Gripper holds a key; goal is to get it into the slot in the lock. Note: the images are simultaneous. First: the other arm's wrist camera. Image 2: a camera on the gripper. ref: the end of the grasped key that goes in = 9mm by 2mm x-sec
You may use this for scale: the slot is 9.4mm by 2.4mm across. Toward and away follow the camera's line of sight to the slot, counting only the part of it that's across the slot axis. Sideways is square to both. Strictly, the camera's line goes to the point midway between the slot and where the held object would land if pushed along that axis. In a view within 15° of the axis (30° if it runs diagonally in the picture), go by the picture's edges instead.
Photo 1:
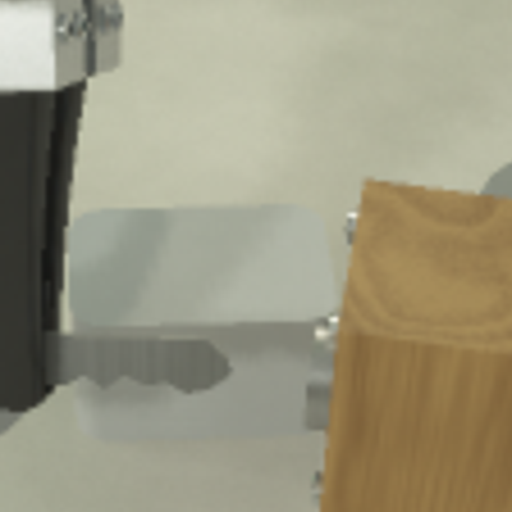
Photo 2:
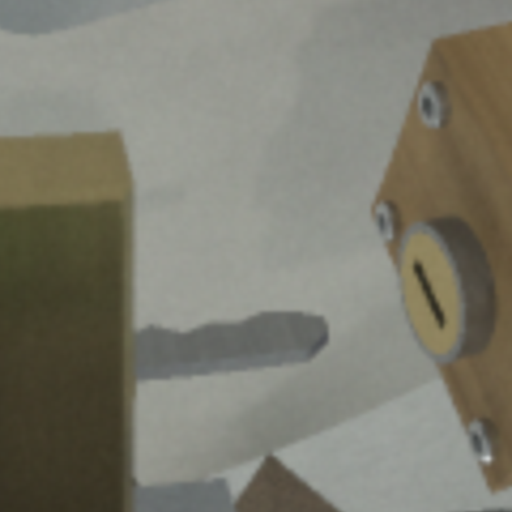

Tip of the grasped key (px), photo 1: [228, 367]
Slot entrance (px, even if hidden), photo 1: [312, 372]
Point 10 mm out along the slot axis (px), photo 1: [247, 363]
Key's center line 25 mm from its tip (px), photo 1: [69, 362]
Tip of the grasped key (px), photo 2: [325, 329]
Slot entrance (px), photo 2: [429, 293]
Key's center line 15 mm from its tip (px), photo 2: [194, 346]
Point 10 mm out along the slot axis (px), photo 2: [350, 314]
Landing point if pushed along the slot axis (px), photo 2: [426, 303]
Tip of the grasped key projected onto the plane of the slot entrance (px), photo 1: [311, 378]
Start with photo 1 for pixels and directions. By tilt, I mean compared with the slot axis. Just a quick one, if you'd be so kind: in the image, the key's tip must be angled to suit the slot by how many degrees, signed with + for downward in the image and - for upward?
+6°
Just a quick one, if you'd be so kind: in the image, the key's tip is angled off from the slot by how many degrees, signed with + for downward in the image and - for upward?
-6°
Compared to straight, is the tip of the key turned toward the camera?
Yes
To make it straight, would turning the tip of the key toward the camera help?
No
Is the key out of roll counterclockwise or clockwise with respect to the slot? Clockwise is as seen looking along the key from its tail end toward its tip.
Counterclockwise
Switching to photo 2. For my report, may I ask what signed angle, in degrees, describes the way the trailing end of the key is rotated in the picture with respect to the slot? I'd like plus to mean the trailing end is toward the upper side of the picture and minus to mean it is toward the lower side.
+5°
